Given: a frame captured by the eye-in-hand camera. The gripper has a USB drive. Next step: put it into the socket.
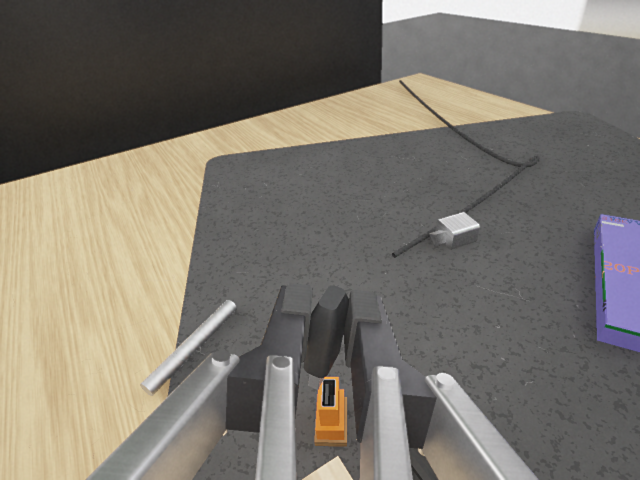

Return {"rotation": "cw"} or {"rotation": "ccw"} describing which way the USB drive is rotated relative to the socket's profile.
{"rotation": "cw"}
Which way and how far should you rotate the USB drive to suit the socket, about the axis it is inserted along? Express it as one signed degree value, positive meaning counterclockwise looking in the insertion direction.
+22°
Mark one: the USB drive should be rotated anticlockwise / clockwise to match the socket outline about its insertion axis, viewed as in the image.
anticlockwise
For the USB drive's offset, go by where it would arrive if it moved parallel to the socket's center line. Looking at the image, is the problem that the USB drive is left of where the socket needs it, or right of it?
It's left of it.
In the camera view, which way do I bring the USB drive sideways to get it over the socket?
To the right
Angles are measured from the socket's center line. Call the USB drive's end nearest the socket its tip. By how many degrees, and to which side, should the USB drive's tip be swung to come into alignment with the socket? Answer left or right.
10 degrees, right
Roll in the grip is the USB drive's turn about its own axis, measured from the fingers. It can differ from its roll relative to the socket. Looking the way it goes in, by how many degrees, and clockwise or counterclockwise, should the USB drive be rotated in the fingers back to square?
It should be rotated 22° counterclockwise back to square.
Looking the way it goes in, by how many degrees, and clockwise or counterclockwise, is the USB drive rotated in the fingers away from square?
It's rotated 22° clockwise away from square.
